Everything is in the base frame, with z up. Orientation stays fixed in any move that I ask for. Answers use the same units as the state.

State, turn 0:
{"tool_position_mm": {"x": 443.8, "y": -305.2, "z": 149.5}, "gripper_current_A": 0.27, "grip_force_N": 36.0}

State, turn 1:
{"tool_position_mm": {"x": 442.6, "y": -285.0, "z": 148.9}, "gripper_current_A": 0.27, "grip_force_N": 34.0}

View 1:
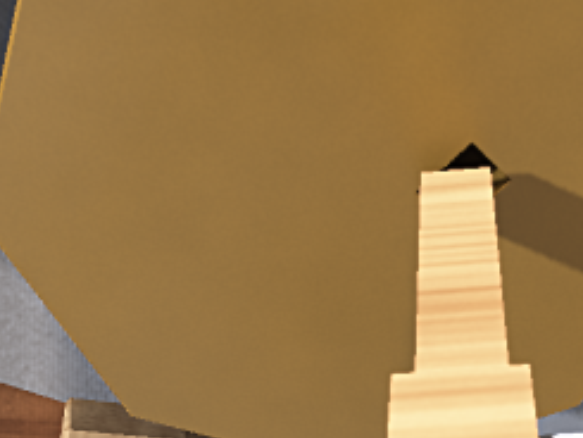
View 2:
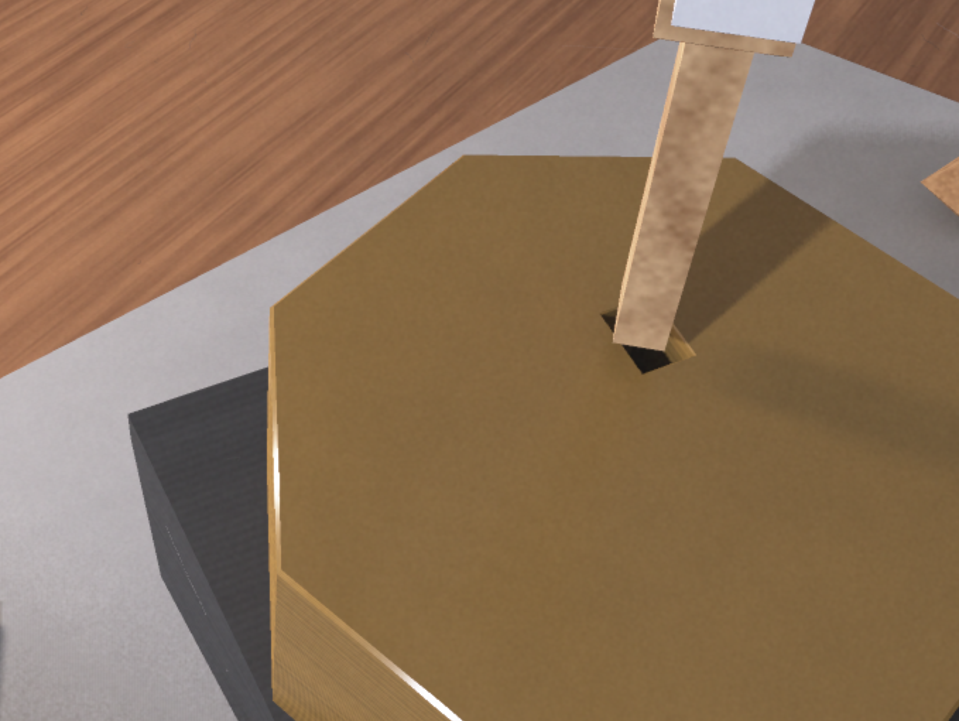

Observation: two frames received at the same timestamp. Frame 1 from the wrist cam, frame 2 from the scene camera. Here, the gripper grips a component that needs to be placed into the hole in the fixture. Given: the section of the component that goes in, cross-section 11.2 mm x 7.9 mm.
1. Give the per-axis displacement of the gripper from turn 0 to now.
{"x": -1.2, "y": 20.2, "z": -0.6}
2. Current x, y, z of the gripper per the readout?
{"x": 442.6, "y": -285.0, "z": 148.9}
